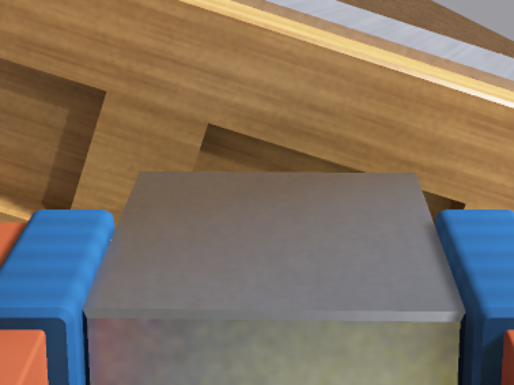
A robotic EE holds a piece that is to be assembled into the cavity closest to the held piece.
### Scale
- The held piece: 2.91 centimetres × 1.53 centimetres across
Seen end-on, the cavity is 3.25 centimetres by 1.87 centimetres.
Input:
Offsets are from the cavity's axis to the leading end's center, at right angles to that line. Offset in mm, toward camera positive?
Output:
5.3 mm
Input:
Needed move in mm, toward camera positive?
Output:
-5.3 mm
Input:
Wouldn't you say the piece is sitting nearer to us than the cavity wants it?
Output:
Yes
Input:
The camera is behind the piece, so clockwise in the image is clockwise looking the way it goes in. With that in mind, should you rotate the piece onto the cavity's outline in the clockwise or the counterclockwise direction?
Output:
Rotate it in the clockwise direction.
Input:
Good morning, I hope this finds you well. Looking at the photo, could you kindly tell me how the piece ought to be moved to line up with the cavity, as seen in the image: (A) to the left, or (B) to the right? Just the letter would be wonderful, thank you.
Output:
B
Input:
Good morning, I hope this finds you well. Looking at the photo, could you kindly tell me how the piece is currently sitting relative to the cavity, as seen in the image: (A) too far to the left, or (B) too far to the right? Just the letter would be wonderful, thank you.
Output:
A
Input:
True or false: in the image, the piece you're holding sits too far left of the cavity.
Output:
True
